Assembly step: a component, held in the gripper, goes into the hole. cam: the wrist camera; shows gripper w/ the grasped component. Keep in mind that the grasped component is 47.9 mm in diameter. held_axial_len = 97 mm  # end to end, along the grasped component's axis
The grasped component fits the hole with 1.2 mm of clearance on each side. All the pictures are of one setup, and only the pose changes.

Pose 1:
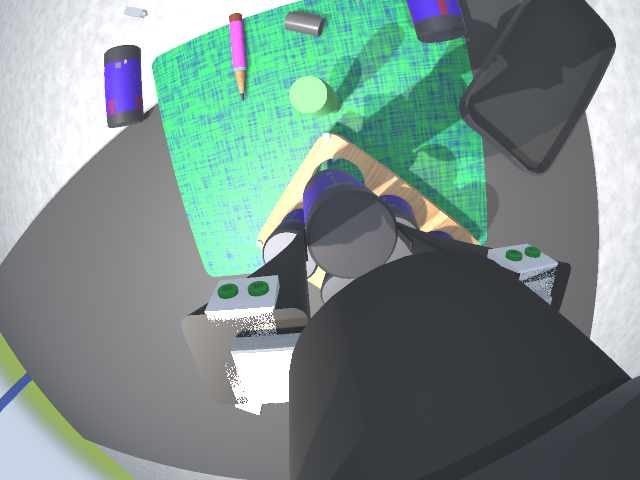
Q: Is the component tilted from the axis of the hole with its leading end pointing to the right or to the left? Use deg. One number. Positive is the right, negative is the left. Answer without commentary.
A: -13.5

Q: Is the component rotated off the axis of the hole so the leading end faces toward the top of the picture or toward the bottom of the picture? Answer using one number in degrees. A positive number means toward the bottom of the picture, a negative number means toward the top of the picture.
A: +1.8

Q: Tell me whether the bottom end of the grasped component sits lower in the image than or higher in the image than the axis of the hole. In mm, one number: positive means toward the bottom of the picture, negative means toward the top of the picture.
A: +3
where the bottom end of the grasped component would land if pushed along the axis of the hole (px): [337, 188]

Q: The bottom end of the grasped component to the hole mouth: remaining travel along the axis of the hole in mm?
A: Can't tell exactly when looking along the axis: probably 12 to 41 mm. A side view would help.

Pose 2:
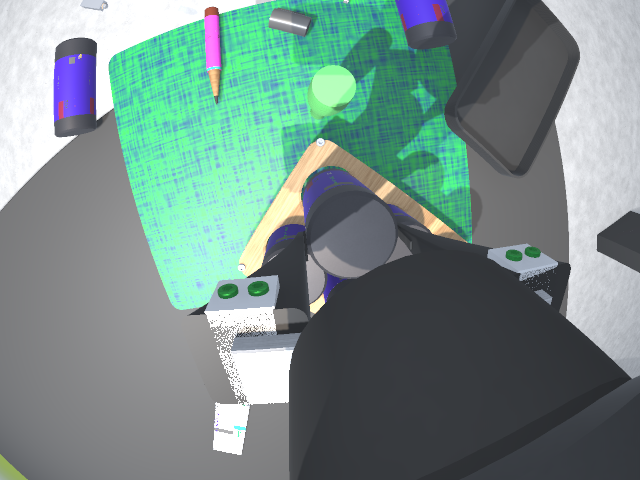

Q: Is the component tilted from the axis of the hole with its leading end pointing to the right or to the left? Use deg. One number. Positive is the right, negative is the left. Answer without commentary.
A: -0.2

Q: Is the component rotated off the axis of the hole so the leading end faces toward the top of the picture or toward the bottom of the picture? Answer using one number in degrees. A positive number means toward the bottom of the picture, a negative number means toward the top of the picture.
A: -2.2

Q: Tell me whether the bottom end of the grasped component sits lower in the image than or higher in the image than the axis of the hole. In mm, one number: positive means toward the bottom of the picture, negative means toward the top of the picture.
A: 0
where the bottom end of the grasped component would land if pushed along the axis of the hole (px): [331, 196]

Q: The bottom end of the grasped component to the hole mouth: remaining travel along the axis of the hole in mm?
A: Can't tell exactly when looking along the axis: probably 0 to 13 mm. A side view would help.

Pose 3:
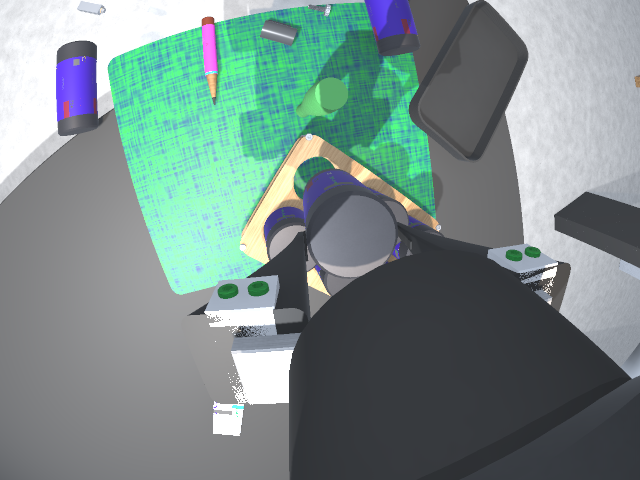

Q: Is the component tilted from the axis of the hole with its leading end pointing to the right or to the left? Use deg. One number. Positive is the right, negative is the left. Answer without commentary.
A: +7.8

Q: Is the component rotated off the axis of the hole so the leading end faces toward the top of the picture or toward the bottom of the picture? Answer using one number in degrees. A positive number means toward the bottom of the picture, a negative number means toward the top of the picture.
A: -1.3

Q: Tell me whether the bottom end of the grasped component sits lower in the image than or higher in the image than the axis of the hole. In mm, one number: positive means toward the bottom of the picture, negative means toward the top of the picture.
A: +5
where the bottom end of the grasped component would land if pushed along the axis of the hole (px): [317, 186]

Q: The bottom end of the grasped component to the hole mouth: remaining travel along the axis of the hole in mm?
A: Can't tell exactly when looking along the axis: probably 35 to 66 mm. A side view would help.

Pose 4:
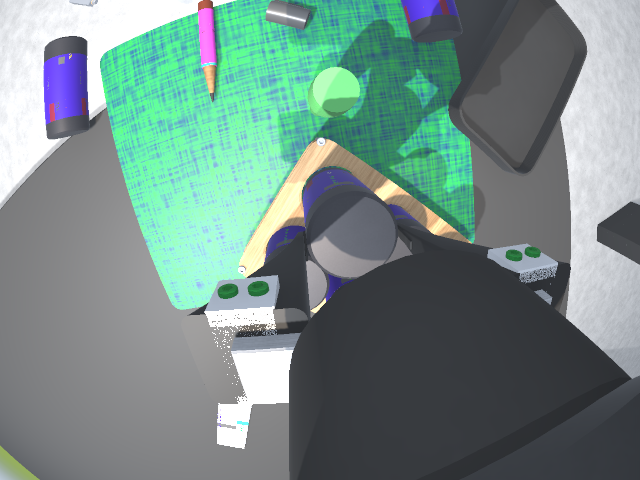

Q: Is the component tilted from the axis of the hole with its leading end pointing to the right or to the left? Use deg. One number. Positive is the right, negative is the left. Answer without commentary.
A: 0.0

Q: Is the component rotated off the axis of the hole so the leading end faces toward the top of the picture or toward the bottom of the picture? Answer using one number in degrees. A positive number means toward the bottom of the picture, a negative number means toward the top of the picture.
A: -0.1

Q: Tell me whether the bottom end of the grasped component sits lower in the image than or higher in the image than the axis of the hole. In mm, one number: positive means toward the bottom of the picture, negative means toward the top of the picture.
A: -1
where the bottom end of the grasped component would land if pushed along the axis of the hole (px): [332, 196]

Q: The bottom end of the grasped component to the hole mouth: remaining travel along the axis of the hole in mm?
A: Can't tell exactly when looking along the axis: probably 0 to 6 mm. A side view would help.

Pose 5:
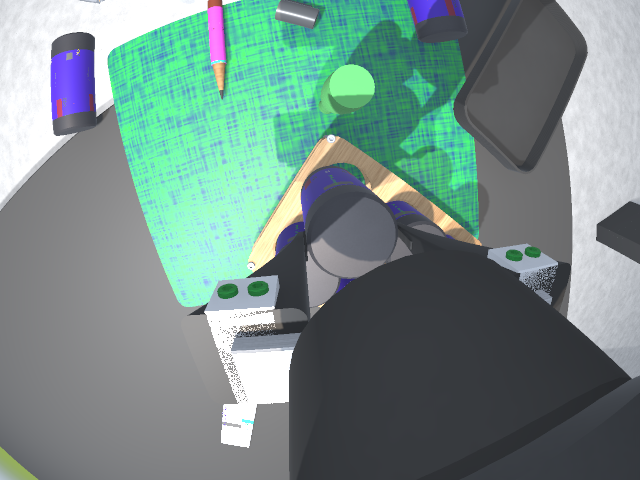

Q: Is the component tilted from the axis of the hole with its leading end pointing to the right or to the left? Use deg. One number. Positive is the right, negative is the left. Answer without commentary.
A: -0.9

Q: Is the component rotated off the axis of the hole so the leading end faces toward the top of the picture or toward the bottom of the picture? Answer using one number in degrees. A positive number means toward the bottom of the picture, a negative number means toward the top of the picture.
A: -1.3

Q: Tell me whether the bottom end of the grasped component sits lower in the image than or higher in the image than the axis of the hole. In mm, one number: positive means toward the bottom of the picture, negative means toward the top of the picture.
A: 0
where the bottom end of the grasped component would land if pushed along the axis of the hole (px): [329, 193]

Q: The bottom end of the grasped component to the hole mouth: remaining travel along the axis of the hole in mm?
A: Can't tell exactly when looking along the axis: probably 0 to 10 mm. A side view would help.

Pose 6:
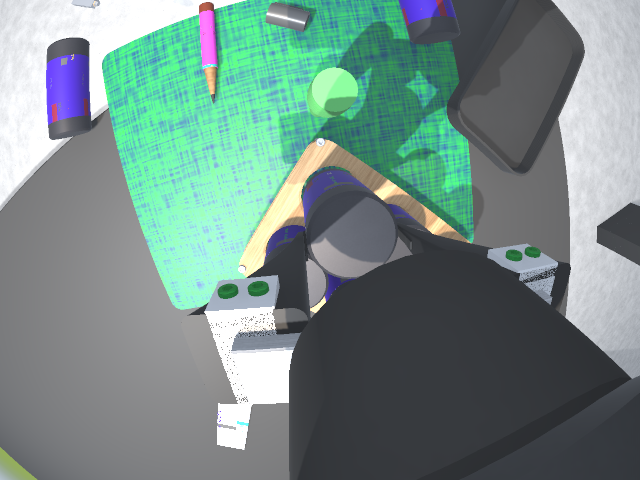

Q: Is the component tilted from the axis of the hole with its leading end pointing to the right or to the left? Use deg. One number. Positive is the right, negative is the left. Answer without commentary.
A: 0.0

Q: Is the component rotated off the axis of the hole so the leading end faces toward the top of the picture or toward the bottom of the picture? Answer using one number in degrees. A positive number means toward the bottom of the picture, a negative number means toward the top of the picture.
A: 0.0

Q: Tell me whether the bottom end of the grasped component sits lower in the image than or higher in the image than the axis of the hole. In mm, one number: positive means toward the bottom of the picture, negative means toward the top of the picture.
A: 0
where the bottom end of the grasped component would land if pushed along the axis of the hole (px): [332, 196]

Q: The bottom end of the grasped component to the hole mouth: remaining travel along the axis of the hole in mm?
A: Can't tell exactly when looking along the axis: probably 0 to 9 mm. A side view would help.

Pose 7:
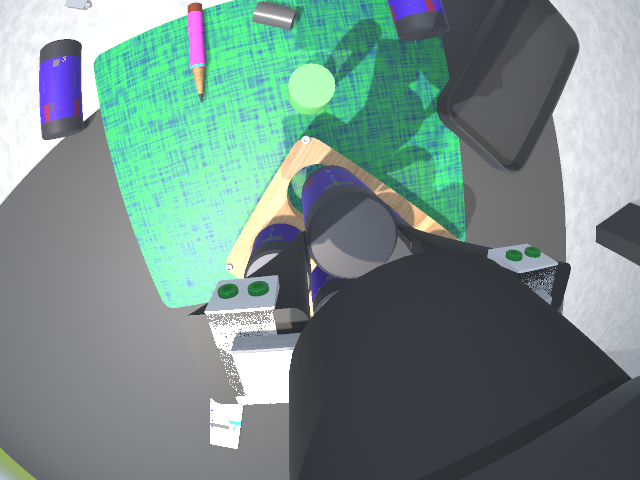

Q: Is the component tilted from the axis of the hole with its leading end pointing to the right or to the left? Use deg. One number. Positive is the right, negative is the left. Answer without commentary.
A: -0.7

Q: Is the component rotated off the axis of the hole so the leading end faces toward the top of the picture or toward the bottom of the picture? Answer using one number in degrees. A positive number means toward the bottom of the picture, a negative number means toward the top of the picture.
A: -2.0

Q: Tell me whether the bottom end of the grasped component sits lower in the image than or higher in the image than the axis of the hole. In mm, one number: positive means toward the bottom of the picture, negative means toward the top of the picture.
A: -1
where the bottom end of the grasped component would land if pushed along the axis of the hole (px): [330, 193]

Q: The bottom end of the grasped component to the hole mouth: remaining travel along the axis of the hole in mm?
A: Can't tell exactly when looking along the axis: probably 0 to 9 mm. A side view would help.

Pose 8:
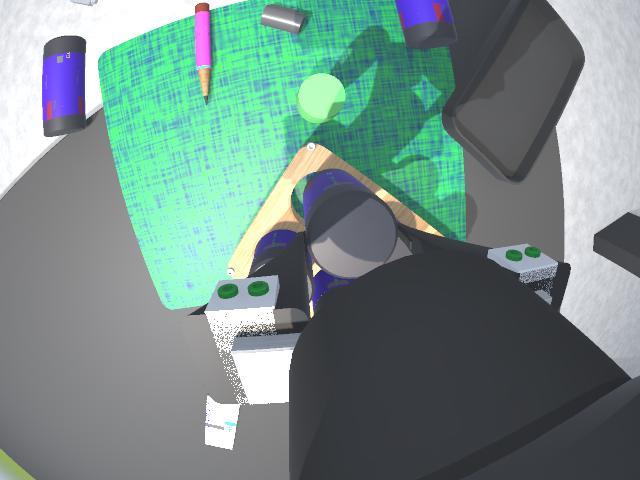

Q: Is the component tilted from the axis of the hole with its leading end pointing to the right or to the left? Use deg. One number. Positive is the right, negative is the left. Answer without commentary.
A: 0.0

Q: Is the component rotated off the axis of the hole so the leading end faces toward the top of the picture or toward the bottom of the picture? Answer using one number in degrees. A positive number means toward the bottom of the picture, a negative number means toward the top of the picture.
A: 0.0

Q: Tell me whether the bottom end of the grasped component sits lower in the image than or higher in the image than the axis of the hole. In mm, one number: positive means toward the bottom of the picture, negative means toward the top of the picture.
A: -4
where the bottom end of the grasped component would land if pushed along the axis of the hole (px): [332, 197]

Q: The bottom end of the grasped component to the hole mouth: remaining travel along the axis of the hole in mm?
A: Can't tell exactly when looking along the axis: probably 0 to 7 mm. A side view would help.
